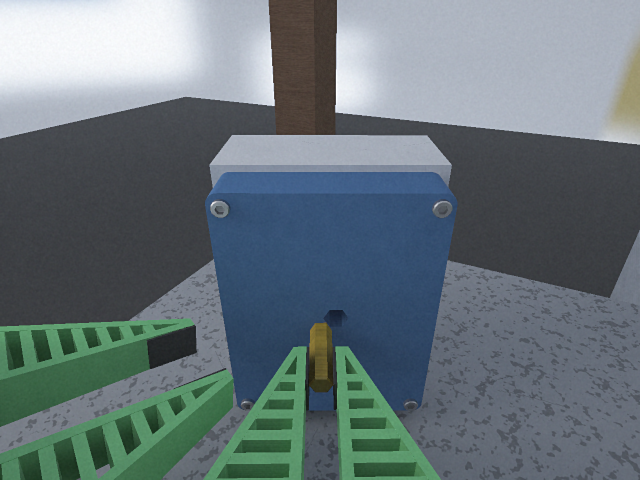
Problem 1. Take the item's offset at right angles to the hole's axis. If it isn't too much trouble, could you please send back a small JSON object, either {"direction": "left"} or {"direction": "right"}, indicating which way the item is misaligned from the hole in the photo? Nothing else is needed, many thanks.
{"direction": "left"}

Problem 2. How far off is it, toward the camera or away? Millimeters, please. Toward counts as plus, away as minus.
-5.6 mm
